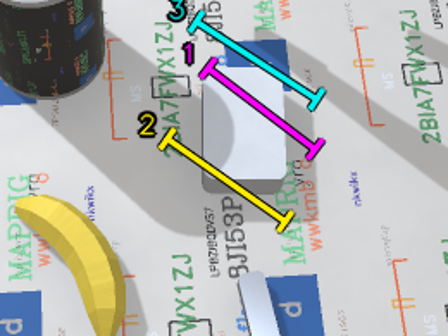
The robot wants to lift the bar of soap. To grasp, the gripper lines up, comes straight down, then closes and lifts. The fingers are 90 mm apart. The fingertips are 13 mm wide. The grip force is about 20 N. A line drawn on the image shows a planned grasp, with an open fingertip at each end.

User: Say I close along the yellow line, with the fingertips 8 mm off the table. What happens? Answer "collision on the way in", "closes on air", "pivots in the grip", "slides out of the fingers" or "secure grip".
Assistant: slides out of the fingers
